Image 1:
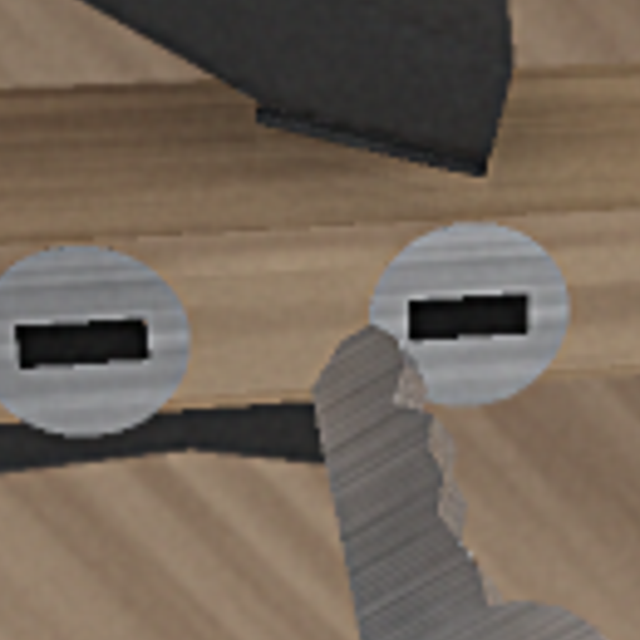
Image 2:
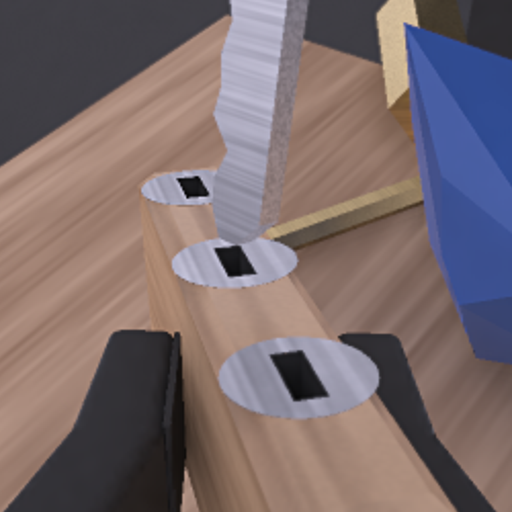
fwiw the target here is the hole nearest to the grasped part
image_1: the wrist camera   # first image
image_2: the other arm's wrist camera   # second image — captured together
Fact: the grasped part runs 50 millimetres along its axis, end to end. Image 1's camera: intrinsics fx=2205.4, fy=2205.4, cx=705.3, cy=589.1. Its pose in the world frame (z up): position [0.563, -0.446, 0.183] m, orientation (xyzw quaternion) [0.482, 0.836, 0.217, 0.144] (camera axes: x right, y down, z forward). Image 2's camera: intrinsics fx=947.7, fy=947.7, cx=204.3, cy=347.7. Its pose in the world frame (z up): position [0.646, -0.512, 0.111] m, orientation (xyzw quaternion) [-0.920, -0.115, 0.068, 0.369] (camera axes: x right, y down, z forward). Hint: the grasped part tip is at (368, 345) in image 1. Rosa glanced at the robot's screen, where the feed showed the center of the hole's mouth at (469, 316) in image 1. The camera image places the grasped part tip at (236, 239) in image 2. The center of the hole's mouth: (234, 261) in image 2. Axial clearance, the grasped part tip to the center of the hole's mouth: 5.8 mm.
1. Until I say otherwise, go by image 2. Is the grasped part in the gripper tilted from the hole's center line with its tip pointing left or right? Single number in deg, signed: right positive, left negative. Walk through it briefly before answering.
Tip at (236, 239)
20 mm back along its center line: (260, 34)
If it were straight, that would be at (229, 34)
The difference has a component of 31.2 px right
At about 11.0 px/mm, that's 31.2 / 11.0 = 2.8 mm
Its rear end leans asin(2.8 / 20) = 8° that way, so its tip points left
So: -8
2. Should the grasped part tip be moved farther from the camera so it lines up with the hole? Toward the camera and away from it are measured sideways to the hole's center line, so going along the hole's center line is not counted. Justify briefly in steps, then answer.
Image 2: tip at (236, 239), hole at (234, 261)
Image 1: tip at (368, 345), hole at (469, 316)
Let g be the gap along the axis, d the offset away from image 2's camera, and s the offset to the right in image 2
s ≈ 0.3 mm
In image 2 it looks 2.2 mm out along the axis: 0.92 g + 0.4 d = 2.2
In image 1 it looks -6.9 mm across the axis (right is positive): 0.86 d - 0.51 s = -6.9
Solving: g = 5.8 mm, d = -7.8 mm
So: Yes
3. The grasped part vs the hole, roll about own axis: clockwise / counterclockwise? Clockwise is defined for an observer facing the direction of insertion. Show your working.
Across its tip, its midline runs from (228, 235) to (245, 243)
Matched to the hole, that would run from (234, 234) to (239, 243)
So it's rolled about 32° counterclockwise
So: Counterclockwise
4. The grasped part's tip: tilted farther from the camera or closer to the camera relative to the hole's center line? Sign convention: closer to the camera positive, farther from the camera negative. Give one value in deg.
1
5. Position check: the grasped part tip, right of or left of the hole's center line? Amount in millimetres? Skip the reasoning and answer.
0.3 mm right
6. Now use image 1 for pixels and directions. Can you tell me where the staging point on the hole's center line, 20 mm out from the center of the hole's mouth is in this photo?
(525, 458)
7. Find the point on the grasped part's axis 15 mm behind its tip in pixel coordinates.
(401, 486)
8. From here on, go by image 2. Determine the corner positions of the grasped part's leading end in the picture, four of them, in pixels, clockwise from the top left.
(218, 237), (238, 233), (254, 240), (235, 245)
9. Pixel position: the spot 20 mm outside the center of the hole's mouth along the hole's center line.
(227, 79)
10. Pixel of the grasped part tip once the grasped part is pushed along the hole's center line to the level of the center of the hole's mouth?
(238, 291)
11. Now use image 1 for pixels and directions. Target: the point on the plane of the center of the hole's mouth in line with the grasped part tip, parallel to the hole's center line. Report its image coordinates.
(356, 307)
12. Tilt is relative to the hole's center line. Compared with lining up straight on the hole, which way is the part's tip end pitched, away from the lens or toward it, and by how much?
Toward the lens, 8°
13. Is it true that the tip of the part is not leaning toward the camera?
No
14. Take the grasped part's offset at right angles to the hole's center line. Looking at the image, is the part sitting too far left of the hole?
Yes
